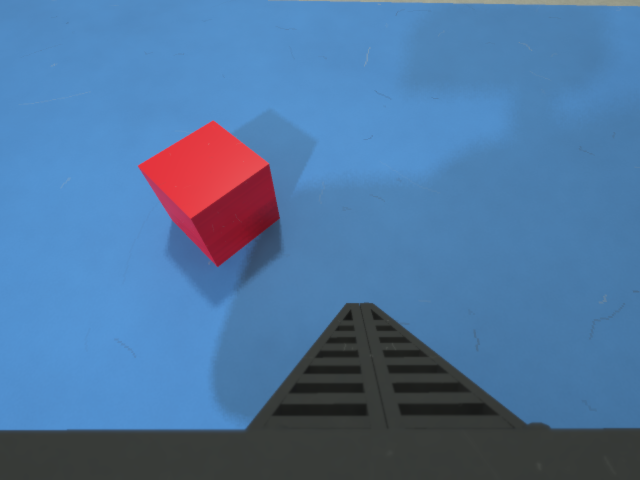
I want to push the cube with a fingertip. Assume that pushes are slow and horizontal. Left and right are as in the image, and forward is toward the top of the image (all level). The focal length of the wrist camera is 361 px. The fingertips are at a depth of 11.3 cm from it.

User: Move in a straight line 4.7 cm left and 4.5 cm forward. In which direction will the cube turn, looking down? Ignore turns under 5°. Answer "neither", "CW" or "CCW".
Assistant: neither
